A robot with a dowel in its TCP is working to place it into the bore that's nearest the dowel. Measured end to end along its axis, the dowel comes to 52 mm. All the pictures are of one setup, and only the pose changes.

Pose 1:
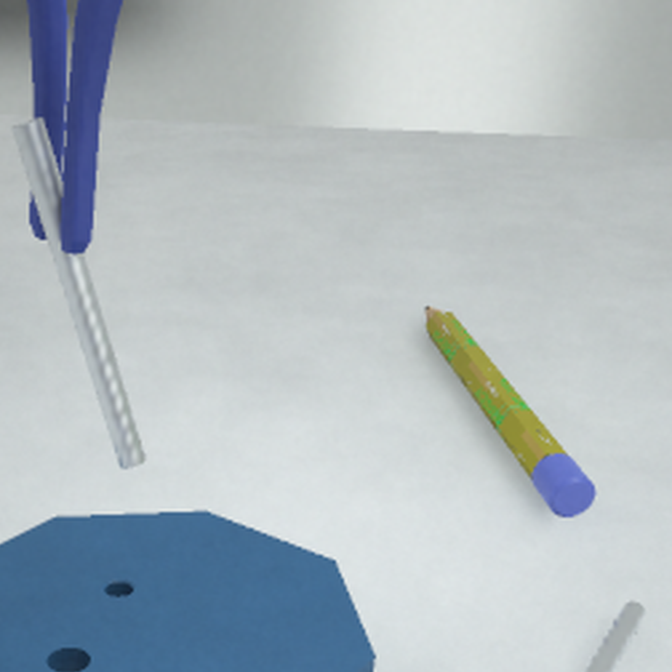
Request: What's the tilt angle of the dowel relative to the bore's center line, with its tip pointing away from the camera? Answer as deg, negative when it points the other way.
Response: -3.1
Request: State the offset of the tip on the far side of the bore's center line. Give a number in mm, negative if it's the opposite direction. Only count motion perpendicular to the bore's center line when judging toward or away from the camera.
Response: -5.5

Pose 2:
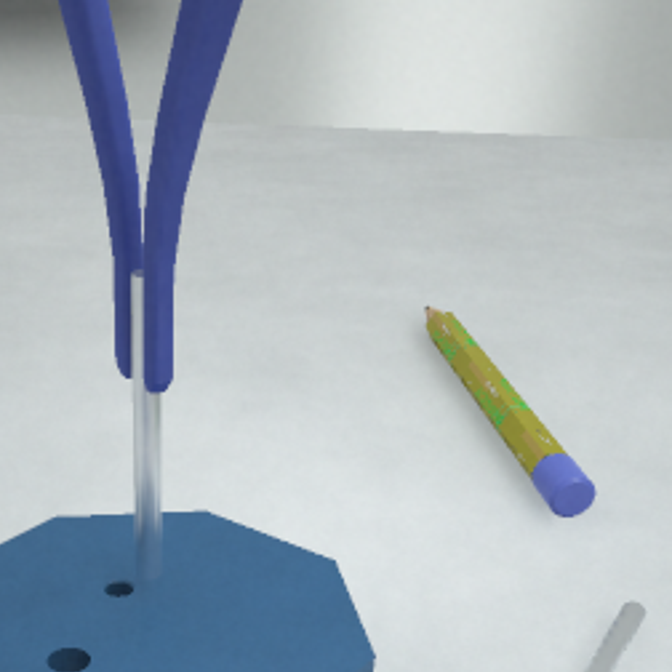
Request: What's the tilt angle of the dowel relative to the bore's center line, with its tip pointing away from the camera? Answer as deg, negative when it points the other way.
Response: 0.0
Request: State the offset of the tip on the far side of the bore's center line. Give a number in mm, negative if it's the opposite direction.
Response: -3.2

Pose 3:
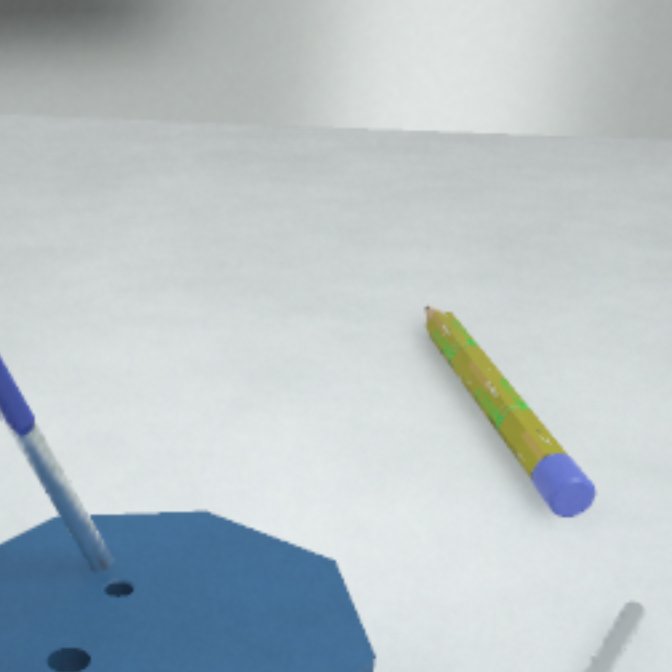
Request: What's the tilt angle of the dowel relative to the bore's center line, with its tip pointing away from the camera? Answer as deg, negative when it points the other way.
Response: 13.3
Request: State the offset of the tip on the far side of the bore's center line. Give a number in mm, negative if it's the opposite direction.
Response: 6.2

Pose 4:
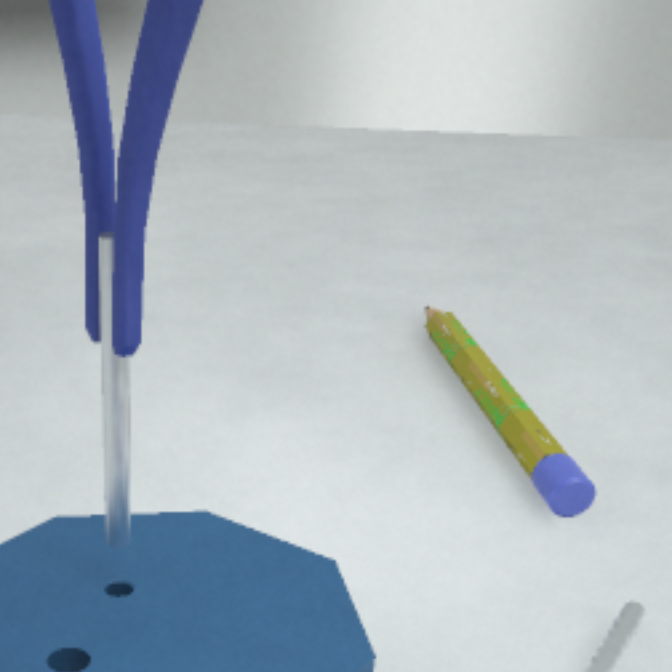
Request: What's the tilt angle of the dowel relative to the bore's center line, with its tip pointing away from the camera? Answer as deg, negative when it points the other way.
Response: -0.2
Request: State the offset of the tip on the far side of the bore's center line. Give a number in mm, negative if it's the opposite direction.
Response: 0.2

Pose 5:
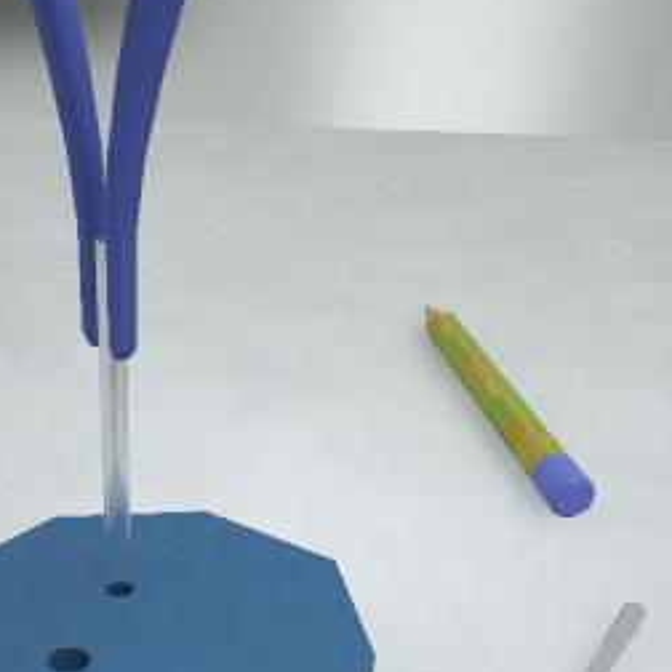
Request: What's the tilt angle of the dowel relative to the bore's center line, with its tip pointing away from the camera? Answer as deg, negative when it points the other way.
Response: 0.0
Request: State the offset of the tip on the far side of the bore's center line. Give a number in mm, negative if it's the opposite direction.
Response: 0.0
